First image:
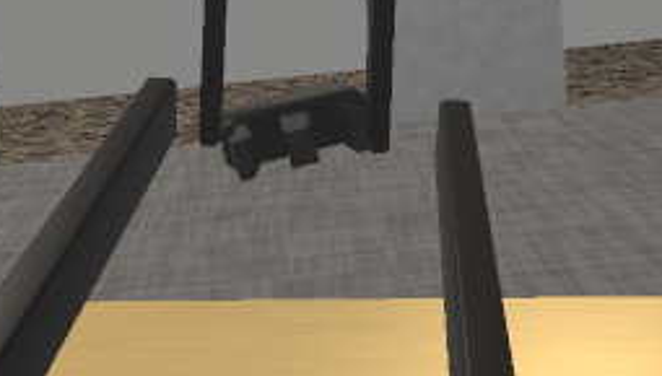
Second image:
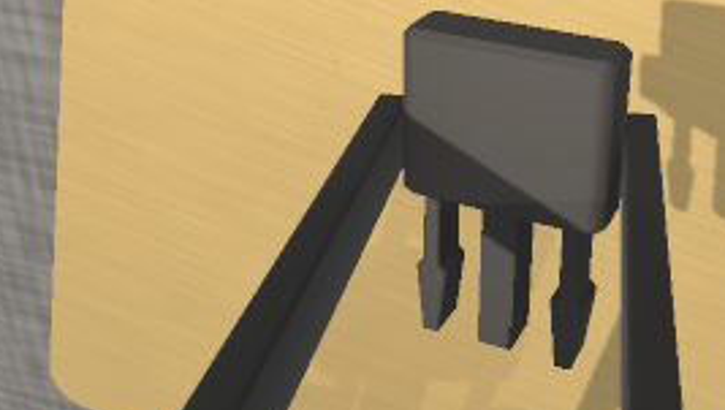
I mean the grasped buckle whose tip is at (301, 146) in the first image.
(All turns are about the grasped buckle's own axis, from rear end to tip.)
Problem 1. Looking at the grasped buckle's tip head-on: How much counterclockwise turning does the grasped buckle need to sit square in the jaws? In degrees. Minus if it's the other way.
-16
